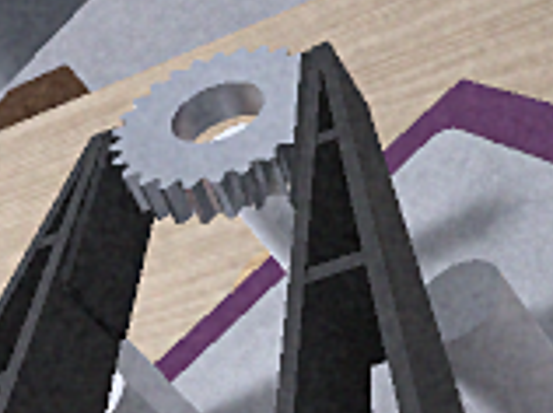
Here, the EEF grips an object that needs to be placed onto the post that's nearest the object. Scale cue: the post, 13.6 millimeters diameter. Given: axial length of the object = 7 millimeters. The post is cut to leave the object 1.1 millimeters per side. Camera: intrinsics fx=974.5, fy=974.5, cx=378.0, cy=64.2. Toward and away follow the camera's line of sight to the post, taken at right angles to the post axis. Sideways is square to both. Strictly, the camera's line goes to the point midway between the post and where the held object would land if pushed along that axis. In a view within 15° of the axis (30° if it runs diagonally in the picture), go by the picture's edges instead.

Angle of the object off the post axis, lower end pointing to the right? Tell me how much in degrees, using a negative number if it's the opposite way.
-13

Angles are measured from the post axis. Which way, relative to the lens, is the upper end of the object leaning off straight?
Toward the lens
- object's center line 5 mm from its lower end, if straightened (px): (214, 123)
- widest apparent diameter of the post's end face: 80 px
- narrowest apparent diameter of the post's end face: 36 px
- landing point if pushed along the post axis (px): (288, 214)
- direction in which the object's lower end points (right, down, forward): [0.24, 0.80, 0.55]
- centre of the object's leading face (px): (232, 145)
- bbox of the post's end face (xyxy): [277, 175, 343, 233]
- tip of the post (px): (310, 203)

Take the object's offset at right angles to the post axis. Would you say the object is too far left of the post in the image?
Yes
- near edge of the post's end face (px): (322, 217)

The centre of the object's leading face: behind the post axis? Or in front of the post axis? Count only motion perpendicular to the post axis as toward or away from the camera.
behind
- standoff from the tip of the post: 16.4 mm
